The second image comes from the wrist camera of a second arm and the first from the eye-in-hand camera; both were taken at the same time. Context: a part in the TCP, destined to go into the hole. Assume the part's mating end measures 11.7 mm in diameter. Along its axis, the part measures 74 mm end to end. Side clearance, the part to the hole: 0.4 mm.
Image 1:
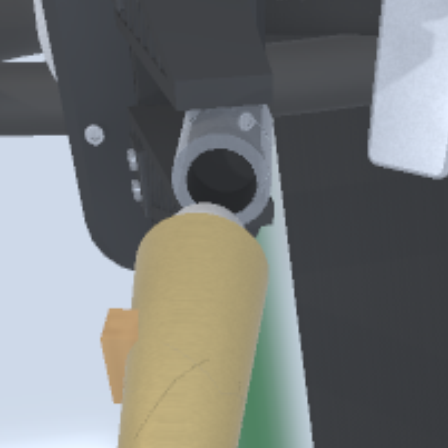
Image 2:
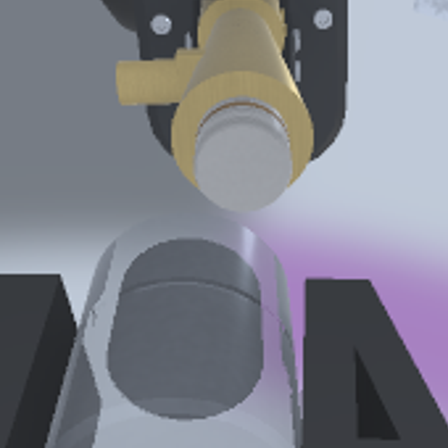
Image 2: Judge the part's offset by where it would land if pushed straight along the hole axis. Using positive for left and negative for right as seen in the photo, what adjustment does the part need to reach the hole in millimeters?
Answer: +5 mm
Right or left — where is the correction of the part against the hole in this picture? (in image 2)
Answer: Left
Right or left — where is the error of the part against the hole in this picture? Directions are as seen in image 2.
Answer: Right
